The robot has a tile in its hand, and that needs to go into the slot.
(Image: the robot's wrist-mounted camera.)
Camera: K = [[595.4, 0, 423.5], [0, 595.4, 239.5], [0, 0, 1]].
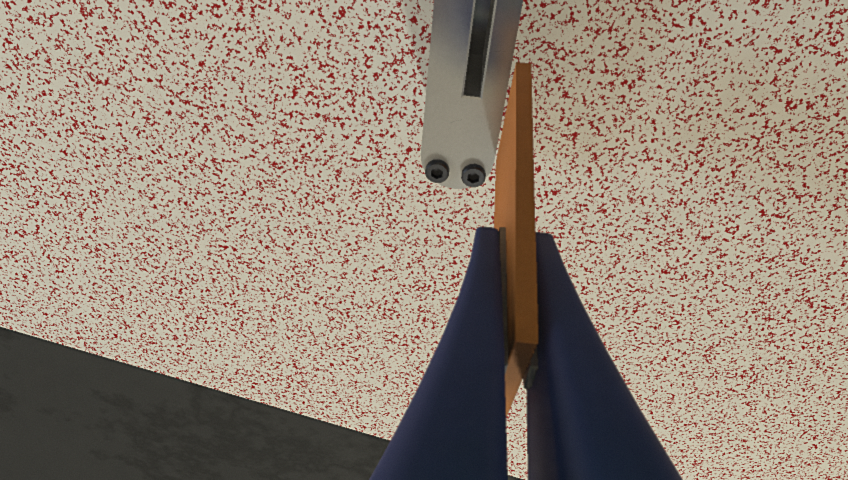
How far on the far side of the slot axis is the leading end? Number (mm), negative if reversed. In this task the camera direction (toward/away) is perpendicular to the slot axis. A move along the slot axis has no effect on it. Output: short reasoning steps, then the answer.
Leading end at [512, 116], slot at [480, 33]
Gap along the axis ≈ 4.7 mm
Pushed straight in, it lands at [511, 107]
Its miss has a component of 74.4 px further from the camera
Scale that way ≈ 4.0 px/mm
Offset = 74.4 / 4.0 = 18.6 mm
Answer: +18.6
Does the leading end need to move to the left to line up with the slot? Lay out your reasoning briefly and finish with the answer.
Leading end at [512, 116], slot at [480, 33]
Gap along the axis ≈ 4.7 mm
Pushed straight in, it lands at [511, 107]
Its miss has a component of 32.0 px to the right
Scale that way ≈ 4.21 px/mm
Offset = 32.0 / 4.21 = 7.6 mm
Answer: Yes
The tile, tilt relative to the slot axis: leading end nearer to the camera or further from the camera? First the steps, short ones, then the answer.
If it were straight, the tile would be seen about 27° from end-on
It's seen about 40° from end-on
Its back end leans 40 - 27 = 13° further from the camera, so its leading end points nearer to the camera
Answer: Nearer
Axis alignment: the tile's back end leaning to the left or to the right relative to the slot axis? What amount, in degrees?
1° left
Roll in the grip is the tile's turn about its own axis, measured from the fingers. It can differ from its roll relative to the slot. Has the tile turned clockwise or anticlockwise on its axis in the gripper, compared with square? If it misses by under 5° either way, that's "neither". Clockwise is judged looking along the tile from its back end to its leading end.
neither
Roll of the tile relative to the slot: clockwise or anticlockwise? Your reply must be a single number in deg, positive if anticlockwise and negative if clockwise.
0
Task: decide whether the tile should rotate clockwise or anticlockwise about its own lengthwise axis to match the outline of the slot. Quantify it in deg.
0°
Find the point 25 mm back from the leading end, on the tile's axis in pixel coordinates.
[511, 191]
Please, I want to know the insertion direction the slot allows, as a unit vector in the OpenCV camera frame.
[0.10, -0.62, 0.78]
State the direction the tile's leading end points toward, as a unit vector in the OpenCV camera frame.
[0.10, -0.78, 0.61]
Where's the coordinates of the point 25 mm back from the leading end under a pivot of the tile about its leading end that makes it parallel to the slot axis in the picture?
[513, 170]
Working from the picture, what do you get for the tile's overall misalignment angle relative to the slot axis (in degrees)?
13
